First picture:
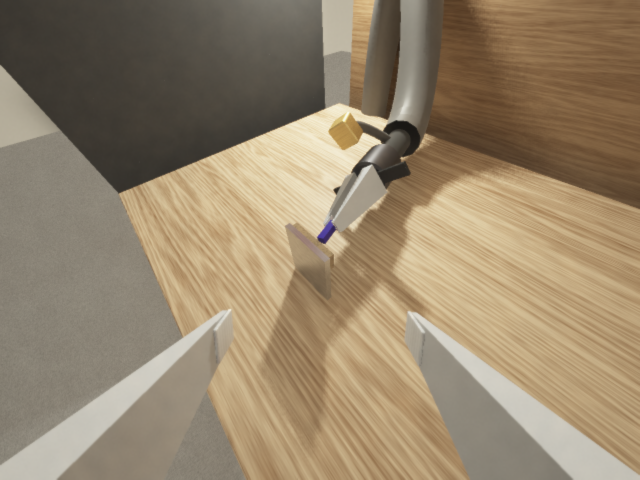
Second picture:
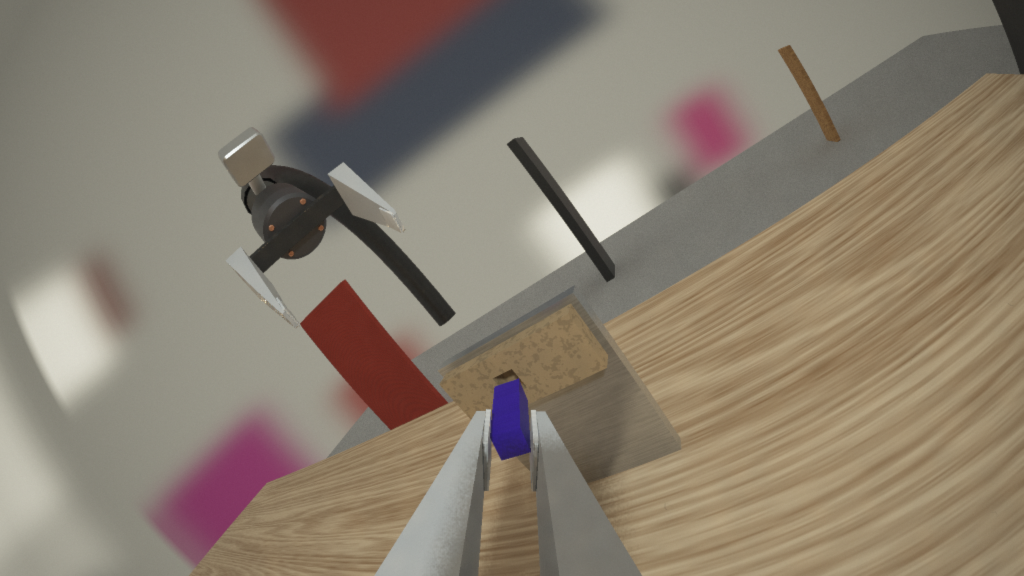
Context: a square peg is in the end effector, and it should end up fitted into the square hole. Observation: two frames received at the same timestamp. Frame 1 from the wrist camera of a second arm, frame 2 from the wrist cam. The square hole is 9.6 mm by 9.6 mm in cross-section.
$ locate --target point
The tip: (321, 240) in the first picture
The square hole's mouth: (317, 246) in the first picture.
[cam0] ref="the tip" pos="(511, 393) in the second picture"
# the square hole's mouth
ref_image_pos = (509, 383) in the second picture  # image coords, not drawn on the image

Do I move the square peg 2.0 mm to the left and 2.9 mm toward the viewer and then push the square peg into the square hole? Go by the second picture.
No. That move goes the wrong way. Tilt the square peg's tail end 10° to the left and 15° away from the viewer, pivoting on its tip. Turn it 16° anticlockwise, as seen from its tail end. Shift the square peg 2.0 mm to the left and 2.9 mm away from the viewer. Then guide it straight in.
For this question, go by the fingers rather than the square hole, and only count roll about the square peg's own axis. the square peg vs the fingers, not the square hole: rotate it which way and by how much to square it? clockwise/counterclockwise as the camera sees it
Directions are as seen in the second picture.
clockwise, 21°
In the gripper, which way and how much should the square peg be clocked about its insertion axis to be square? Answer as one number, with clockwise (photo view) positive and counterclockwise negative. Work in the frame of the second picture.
21°
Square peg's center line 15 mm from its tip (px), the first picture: (327, 232)
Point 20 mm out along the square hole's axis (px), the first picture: (330, 237)
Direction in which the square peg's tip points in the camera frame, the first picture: [-0.52, 0.67, -0.53]
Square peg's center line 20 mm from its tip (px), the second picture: (510, 423)
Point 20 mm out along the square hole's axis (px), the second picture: (494, 417)
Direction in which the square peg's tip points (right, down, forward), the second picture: [0.00, -0.23, 0.97]
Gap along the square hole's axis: 8.5 mm
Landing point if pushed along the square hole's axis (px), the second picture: (516, 379)
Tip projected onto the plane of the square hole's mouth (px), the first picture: (315, 244)
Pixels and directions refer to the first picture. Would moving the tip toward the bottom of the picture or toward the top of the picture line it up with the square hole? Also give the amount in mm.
2.9 mm down
